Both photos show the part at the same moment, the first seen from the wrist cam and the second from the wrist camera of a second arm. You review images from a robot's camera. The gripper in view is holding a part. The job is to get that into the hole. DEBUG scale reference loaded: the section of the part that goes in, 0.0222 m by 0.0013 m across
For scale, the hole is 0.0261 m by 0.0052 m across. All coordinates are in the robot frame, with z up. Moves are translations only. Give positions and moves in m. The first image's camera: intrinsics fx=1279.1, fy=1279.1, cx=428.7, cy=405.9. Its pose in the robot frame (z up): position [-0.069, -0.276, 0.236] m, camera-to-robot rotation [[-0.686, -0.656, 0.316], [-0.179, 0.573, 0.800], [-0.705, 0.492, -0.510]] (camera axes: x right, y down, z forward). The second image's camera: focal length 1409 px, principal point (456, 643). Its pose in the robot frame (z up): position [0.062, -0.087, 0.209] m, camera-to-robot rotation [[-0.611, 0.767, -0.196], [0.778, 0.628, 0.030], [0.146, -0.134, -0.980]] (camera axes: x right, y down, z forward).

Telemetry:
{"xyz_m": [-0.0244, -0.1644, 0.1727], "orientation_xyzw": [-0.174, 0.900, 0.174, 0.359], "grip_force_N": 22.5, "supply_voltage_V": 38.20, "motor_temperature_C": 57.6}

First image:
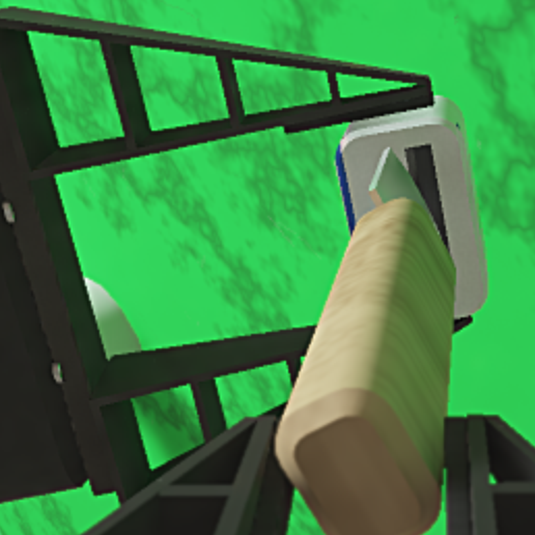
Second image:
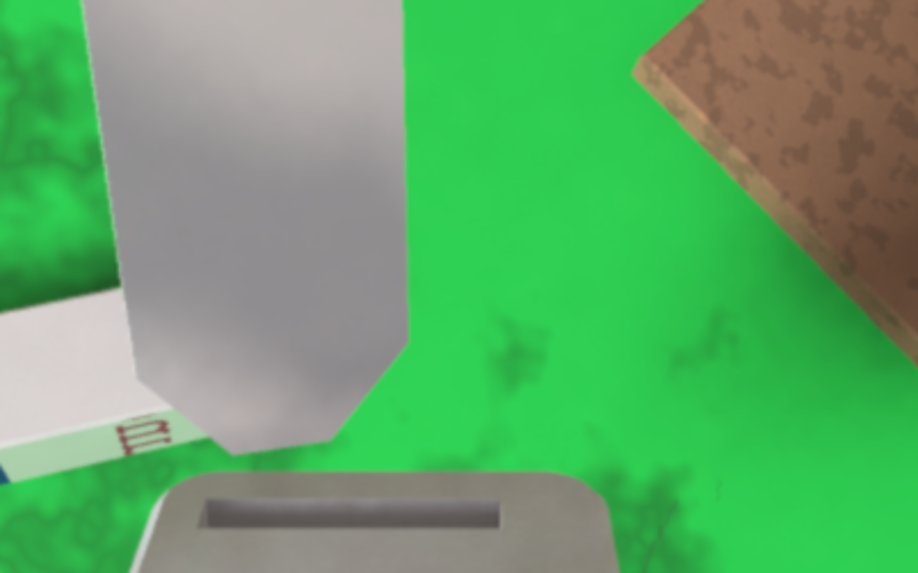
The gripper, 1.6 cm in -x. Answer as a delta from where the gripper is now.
[-0.0160, 0.0000, 0.0000]
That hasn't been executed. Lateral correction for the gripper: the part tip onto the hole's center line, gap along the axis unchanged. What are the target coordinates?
[-0.0284, -0.1605, 0.1727]
